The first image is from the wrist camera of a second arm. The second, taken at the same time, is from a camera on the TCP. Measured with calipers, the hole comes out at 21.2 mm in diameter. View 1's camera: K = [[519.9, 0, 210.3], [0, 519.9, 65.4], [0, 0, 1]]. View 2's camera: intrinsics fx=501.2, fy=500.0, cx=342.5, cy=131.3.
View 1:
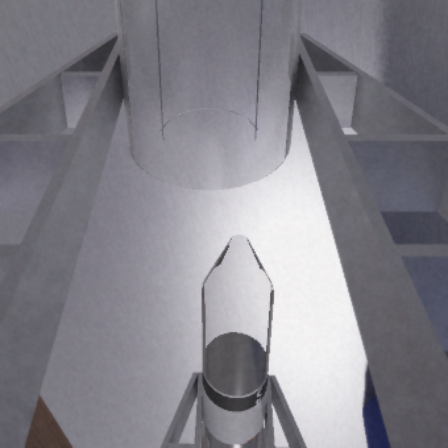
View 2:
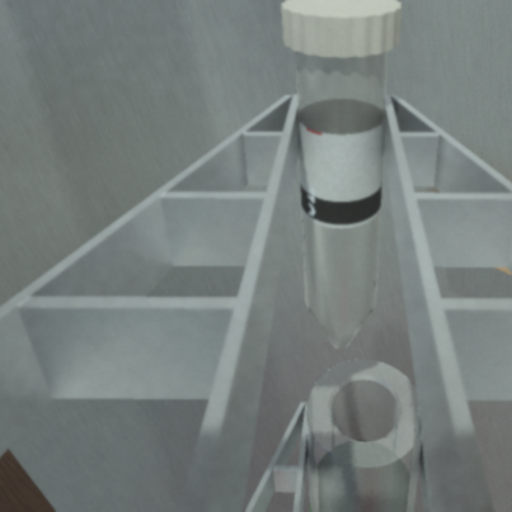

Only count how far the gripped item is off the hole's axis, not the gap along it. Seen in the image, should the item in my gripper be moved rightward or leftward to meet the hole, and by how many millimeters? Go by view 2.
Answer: Rightward, 7.5 mm
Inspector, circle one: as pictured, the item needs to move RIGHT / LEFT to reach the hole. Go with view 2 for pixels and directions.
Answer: Right
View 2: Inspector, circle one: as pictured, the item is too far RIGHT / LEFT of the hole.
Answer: Left
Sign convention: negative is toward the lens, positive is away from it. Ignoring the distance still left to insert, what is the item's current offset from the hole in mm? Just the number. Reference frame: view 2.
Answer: -2.5
